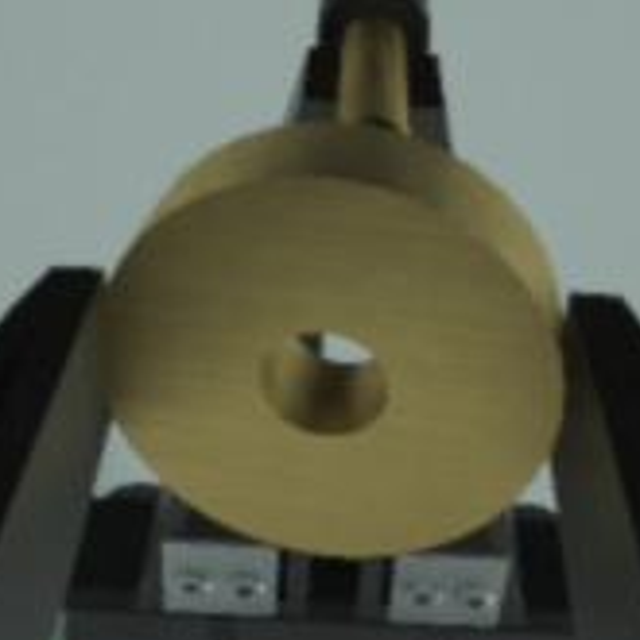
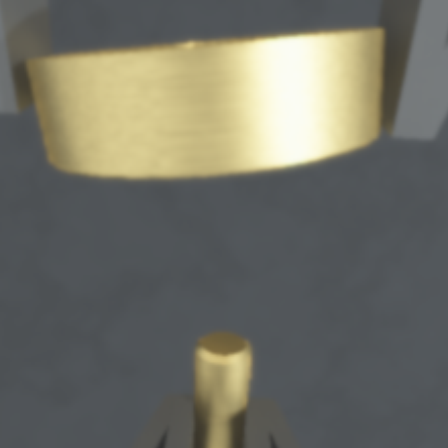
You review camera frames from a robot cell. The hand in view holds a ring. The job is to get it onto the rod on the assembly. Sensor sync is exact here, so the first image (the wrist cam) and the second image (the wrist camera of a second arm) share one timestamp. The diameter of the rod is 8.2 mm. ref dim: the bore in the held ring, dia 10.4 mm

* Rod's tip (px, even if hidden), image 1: (371, 152)
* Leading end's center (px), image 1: (344, 315)
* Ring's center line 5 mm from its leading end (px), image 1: (334, 348)
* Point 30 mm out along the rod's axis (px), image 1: (369, 329)
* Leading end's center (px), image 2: (215, 140)
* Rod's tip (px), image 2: (223, 343)
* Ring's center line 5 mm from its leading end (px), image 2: (210, 93)
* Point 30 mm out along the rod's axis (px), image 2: (235, 124)
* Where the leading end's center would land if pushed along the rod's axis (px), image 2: (208, 343)
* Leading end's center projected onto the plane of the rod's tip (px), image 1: (351, 152)
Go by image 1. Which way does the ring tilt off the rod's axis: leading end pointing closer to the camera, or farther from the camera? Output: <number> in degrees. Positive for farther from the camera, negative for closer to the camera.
+4
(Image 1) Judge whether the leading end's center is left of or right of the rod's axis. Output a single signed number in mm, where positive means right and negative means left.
-2.2
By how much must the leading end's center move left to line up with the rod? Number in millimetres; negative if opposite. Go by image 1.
-2.2
